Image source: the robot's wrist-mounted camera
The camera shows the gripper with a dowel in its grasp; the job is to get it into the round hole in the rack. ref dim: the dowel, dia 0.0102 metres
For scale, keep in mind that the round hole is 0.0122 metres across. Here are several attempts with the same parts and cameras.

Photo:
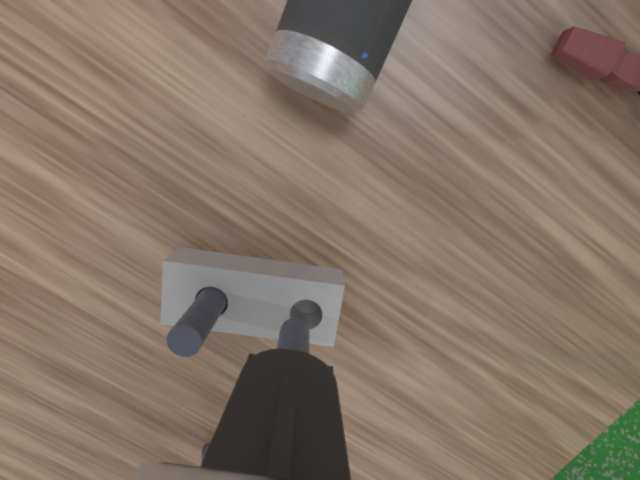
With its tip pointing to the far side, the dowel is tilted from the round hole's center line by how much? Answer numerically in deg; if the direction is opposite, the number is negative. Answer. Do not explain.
6

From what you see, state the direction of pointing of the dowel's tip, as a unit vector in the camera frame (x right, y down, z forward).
[-0.03, -0.15, 0.99]

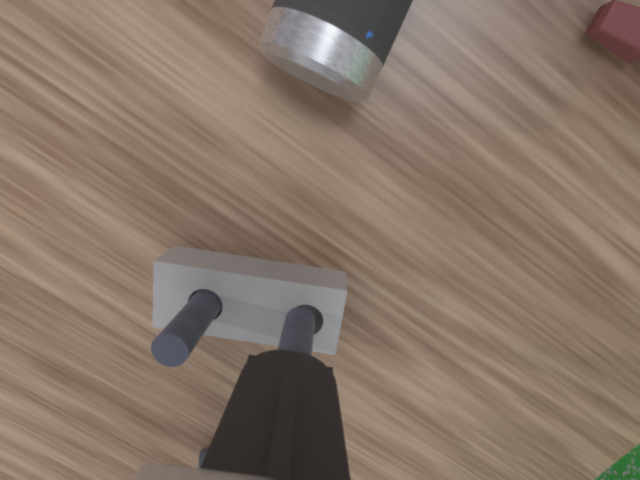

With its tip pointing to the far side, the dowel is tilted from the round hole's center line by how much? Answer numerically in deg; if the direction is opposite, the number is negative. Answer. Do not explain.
0

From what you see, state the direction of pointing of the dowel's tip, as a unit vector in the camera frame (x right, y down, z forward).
[0.03, -0.28, 0.96]

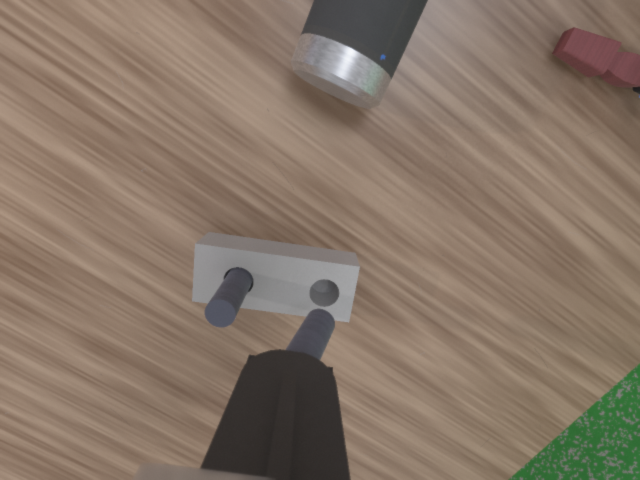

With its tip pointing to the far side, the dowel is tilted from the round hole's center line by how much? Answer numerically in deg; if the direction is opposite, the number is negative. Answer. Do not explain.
1

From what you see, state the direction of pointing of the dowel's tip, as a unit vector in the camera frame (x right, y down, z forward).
[0.26, -0.26, 0.93]

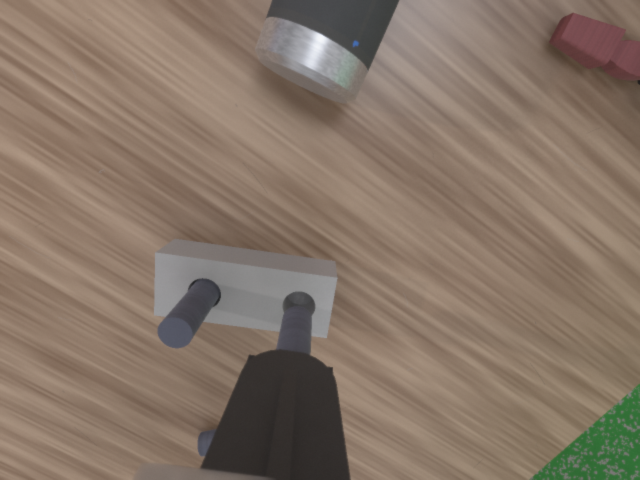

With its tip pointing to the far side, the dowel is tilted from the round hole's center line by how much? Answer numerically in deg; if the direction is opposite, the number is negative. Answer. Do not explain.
0

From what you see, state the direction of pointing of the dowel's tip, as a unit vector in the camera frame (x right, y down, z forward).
[0.00, -0.28, 0.96]

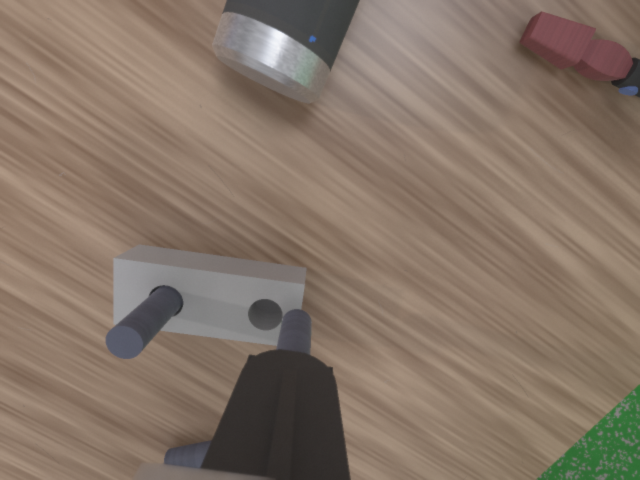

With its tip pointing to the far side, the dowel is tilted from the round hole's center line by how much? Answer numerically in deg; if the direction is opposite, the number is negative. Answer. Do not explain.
0

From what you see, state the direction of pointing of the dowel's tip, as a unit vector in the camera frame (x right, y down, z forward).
[0.00, -0.25, 0.97]

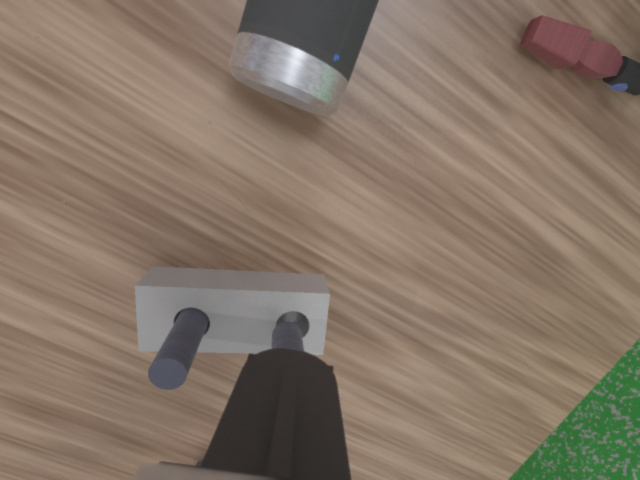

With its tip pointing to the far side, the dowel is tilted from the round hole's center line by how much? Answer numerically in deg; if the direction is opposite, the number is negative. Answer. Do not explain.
10

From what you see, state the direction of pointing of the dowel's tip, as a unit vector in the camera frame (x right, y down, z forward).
[-0.12, -0.12, 0.99]

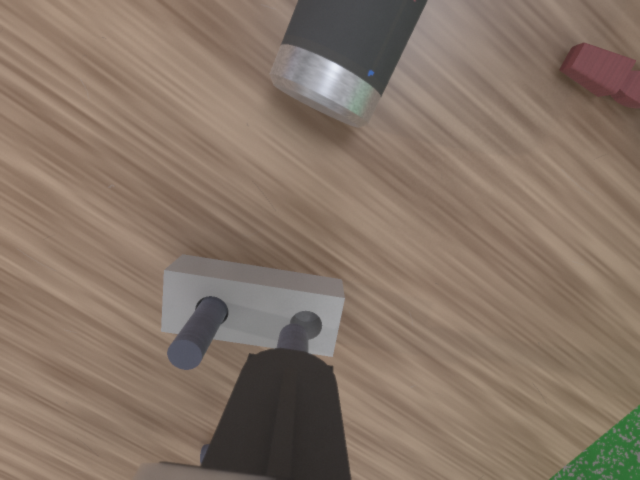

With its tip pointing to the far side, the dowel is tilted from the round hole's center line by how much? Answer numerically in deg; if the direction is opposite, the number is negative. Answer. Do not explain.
11

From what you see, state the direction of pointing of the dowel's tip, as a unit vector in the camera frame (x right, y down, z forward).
[-0.04, -0.09, 1.00]

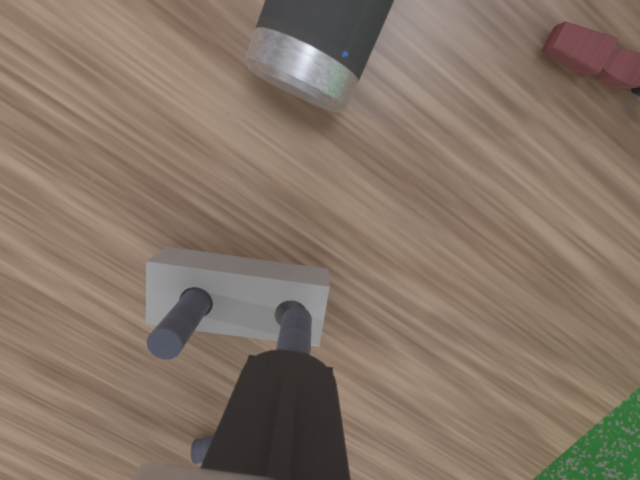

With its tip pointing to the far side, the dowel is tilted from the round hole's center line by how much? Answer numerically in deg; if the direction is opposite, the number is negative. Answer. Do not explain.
0

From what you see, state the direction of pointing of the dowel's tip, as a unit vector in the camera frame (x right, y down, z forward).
[0.00, -0.28, 0.96]
